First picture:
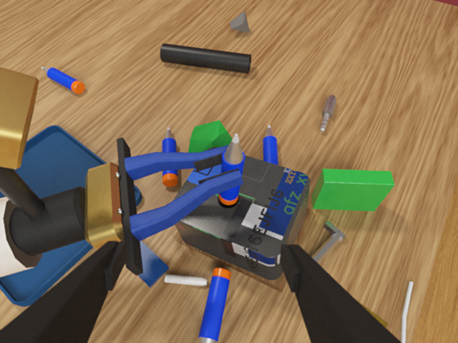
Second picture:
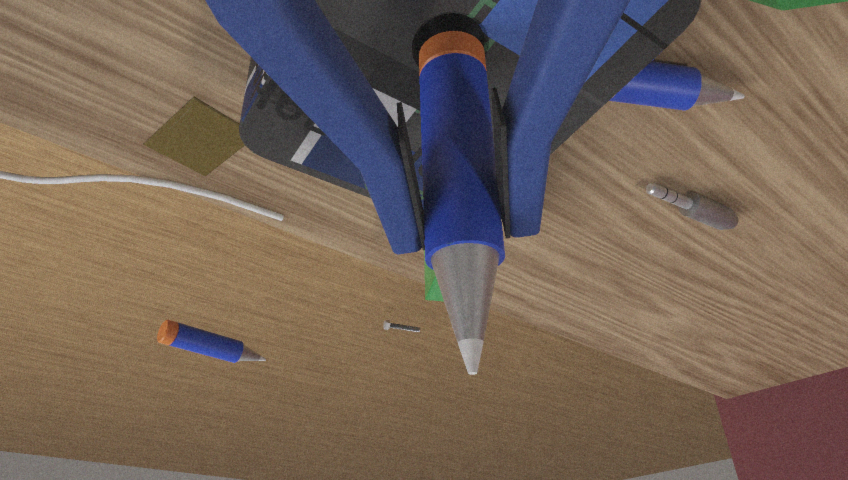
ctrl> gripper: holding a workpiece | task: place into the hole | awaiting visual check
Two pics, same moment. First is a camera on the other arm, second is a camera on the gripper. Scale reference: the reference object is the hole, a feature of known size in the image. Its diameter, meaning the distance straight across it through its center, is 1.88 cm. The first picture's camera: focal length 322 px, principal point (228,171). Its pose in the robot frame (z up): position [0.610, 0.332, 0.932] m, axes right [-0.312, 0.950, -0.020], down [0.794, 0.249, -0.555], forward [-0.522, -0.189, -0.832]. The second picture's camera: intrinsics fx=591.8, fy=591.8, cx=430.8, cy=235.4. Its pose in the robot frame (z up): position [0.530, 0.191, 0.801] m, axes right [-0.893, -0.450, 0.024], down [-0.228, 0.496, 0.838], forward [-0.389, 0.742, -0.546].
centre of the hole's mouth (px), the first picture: (228,198)
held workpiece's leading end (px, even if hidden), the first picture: (228,197)
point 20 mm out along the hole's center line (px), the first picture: (225,186)
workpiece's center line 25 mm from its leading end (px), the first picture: (230,182)
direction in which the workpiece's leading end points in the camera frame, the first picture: [-0.07, 0.57, 0.82]
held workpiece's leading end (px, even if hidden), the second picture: (451,53)
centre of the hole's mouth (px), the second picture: (450,47)
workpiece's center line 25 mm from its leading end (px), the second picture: (456,128)
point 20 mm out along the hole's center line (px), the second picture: (459,94)
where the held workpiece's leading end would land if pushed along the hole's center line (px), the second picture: (450,48)
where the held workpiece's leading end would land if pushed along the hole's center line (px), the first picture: (228,198)

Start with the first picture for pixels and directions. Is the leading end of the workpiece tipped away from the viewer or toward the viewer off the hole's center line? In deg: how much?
4° away

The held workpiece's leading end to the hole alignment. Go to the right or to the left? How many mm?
0.3 mm left

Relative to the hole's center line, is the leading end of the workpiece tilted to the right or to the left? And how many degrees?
10° left

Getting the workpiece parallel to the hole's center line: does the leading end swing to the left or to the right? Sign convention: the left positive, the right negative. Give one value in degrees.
-10

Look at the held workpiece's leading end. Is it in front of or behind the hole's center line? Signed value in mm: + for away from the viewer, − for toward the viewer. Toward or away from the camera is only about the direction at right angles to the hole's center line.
0.0

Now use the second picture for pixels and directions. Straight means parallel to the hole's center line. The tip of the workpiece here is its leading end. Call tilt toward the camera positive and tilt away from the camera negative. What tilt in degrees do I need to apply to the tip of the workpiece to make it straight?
-10°

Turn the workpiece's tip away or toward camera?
away
